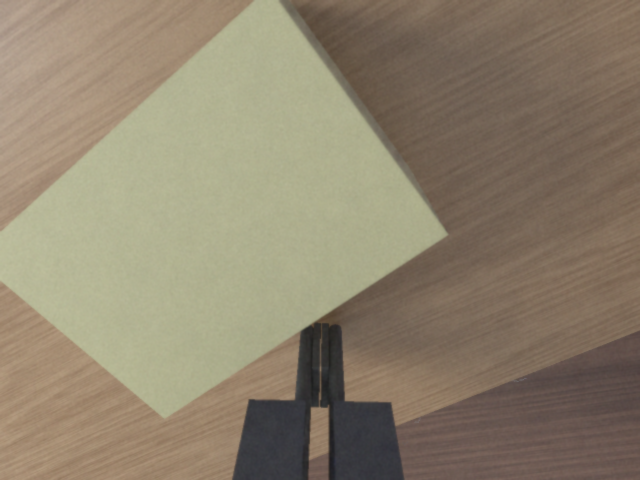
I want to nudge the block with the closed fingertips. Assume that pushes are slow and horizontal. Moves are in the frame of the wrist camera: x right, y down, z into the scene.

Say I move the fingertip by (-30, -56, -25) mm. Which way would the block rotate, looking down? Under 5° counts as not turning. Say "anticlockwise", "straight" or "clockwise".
clockwise

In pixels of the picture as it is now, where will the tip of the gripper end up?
(220, 168)

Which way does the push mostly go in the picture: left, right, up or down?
up

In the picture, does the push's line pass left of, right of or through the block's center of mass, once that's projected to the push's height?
Left of it
